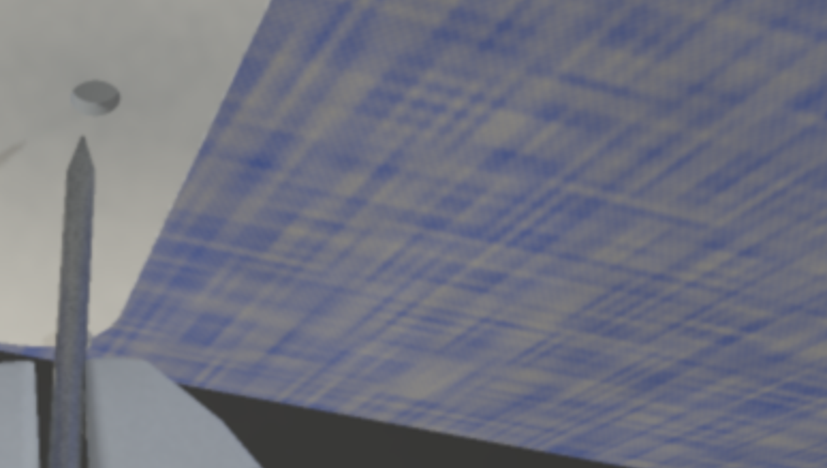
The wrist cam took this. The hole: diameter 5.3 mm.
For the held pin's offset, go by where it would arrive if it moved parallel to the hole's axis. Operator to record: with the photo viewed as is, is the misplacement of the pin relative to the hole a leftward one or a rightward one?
Leftward

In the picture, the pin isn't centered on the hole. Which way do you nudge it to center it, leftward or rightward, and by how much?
Rightward, 1.1 mm

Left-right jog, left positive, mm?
-1.1 mm

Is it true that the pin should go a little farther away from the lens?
No

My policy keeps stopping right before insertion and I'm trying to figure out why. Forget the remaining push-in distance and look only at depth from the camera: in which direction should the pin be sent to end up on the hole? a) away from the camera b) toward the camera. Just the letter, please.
b
